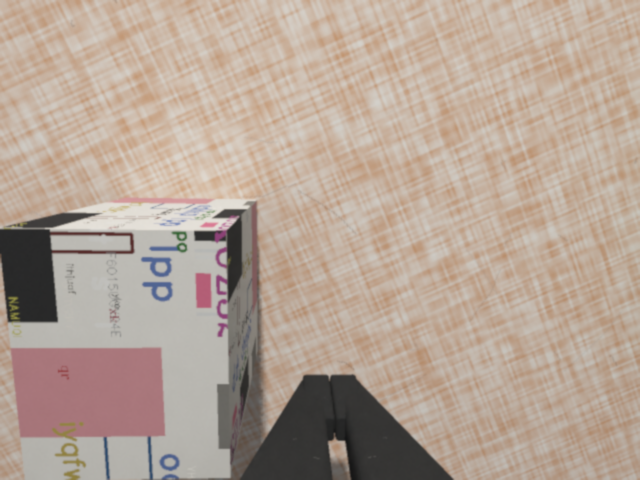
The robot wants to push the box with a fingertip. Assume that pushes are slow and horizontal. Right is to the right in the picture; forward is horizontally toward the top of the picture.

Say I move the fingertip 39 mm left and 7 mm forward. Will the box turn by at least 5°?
Yes

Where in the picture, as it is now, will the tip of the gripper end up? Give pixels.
(201, 365)

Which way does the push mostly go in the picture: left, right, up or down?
left

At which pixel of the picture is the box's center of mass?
(167, 307)
